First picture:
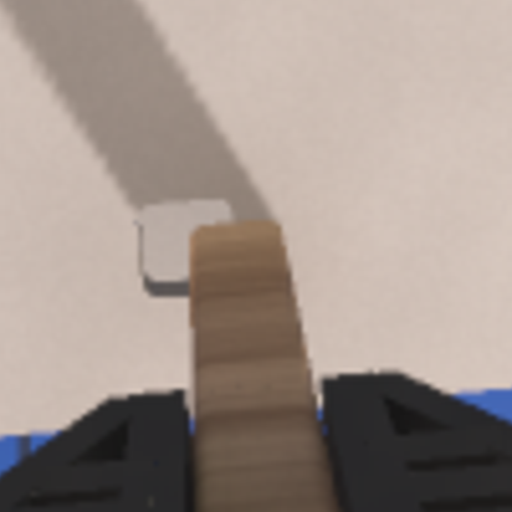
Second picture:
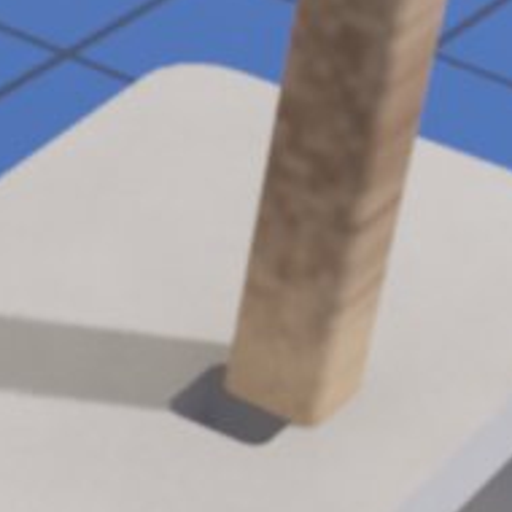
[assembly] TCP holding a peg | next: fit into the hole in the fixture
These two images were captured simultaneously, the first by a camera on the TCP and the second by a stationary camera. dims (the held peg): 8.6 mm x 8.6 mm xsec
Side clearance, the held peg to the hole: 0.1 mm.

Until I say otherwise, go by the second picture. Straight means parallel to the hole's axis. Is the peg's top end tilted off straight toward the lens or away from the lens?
Toward the lens, 2 degrees.

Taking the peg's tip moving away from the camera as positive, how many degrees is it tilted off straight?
2°

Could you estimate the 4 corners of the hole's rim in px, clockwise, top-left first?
[160, 408], [218, 359], [316, 400], [259, 451]

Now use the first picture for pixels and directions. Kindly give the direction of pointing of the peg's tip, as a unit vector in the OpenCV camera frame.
[-0.02, -0.22, 0.98]

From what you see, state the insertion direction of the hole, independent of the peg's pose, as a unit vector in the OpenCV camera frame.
[-0.03, -0.17, 0.99]

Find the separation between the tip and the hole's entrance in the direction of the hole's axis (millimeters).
0.4 mm

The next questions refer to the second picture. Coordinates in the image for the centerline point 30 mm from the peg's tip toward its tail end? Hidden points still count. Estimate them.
[361, 50]

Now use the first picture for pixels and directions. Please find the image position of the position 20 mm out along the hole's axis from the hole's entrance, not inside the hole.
[189, 294]

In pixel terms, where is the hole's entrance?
[187, 248]

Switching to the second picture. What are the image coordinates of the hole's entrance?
[238, 404]

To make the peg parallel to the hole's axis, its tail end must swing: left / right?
left

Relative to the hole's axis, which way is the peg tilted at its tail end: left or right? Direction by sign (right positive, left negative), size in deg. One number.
2

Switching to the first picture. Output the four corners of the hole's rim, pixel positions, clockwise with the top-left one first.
[134, 206], [230, 196], [239, 290], [144, 299]

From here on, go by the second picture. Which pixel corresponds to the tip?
[292, 384]

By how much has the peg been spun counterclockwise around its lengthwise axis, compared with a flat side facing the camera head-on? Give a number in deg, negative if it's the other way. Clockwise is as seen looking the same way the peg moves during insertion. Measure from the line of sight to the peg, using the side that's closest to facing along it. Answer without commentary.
-23

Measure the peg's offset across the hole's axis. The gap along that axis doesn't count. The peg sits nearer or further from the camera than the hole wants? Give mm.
Further, 3.2 mm.

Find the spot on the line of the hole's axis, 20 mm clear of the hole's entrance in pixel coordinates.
[270, 181]

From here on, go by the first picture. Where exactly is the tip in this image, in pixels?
[239, 267]

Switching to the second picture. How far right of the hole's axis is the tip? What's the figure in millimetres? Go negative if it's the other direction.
3.9

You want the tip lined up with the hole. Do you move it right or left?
left

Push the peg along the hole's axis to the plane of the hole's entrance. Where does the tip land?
[292, 388]

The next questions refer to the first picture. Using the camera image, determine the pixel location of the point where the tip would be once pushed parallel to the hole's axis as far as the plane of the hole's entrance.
[238, 266]

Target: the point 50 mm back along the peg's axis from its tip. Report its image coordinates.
[258, 448]
